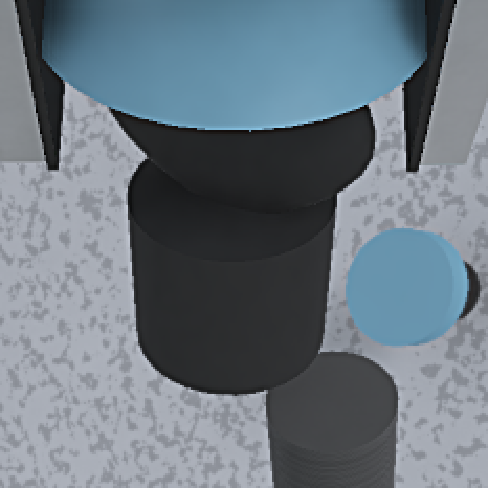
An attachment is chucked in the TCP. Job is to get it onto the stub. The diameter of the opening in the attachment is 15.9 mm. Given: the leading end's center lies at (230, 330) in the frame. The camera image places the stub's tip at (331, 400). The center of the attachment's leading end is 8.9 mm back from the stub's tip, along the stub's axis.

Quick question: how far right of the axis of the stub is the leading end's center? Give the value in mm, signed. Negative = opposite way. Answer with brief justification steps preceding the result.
Leading end at (230, 330), stub at (331, 400)
Gap along the axis ≈ 8.9 mm
Pushed straight on, it lands at (237, 386)
Its miss has a component of 92.8 px left
Scale that way ≈ 8.65 px/mm
Offset = 92.8 / 8.65 = 10.7 mm
Answer: -10.7

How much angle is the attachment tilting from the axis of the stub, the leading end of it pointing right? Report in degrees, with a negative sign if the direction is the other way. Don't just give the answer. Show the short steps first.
Leading end at (230, 330)
30 mm back along its center line: (233, 70)
If it were straight, that would be at (199, 82)
The difference has a component of 34.8 px right
At about 11.28 px/mm, that's 34.8 / 11.28 = 3.1 mm
Its rear end leans asin(3.1 / 30) = 6° that way, so its leading end points left
Answer: -6

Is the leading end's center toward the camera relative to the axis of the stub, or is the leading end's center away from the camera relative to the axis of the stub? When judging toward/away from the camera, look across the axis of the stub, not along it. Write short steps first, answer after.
Leading end at (230, 330), stub at (331, 400)
Gap along the axis ≈ 8.9 mm
Pushed straight on, it lands at (237, 386)
Its miss has a component of 22.8 px away from the camera
Scale that way ≈ 6.5 px/mm
Offset = 22.8 / 6.5 = 3.5 mm
Answer: away

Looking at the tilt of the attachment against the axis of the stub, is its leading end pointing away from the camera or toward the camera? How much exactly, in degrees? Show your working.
Leading end at (230, 330)
30 mm back along its center line: (233, 70)
If it were straight, that would be at (199, 82)
The difference has a component of 10.6 px away from the camera
At about 6.91 px/mm, that's 10.6 / 6.91 = 1.5 mm
Its rear end leans asin(1.5 / 30) = 3° that way, so its leading end points toward the camera
Answer: toward, 3°
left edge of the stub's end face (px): (265, 406)
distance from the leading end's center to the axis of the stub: 11.3 mm
